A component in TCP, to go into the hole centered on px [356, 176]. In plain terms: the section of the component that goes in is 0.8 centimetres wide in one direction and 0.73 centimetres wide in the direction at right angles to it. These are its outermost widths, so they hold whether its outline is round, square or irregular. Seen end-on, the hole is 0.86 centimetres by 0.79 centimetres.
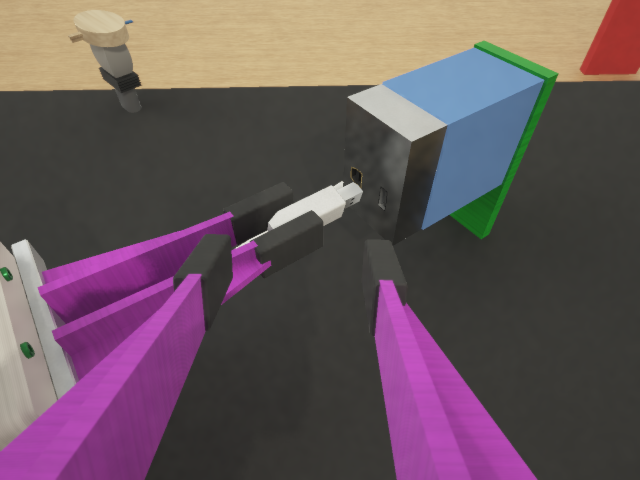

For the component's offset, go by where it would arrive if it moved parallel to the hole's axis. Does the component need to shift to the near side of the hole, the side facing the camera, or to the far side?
far
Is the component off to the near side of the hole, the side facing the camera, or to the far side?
near
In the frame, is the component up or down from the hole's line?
It's down from the line in the frame.
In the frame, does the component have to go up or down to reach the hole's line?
It has to go up in the frame.
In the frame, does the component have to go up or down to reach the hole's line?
It has to go up in the frame.
